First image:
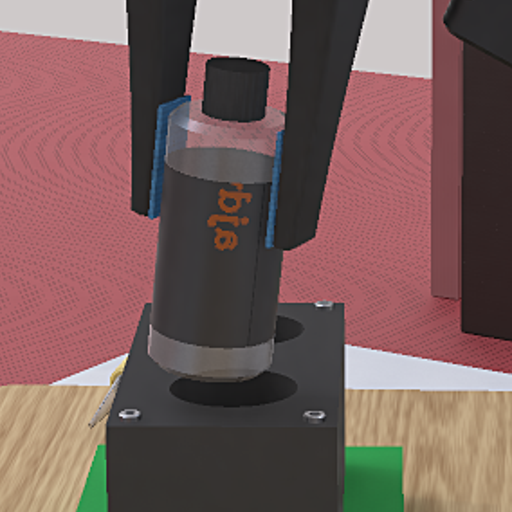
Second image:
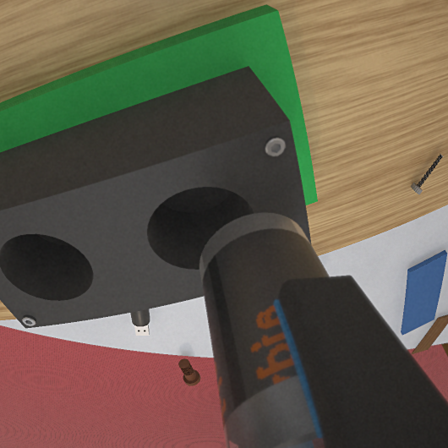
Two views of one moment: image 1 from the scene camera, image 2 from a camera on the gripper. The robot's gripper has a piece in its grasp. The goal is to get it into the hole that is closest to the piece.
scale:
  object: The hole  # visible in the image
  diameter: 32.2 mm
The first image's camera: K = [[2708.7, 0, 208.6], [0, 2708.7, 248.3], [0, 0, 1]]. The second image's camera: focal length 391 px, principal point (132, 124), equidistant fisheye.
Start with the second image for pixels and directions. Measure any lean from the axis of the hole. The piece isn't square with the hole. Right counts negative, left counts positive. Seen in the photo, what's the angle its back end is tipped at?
-3°
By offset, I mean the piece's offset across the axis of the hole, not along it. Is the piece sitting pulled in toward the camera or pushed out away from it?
Pushed out away from the camera, 4 mm.
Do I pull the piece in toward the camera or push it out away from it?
Pull it in toward the camera, 4 mm.
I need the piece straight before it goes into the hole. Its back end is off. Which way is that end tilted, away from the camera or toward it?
Toward the camera.
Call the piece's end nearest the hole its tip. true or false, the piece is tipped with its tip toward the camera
false
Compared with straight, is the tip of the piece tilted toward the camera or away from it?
The tip is tilted 7° away from the camera.
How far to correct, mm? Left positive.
13 mm
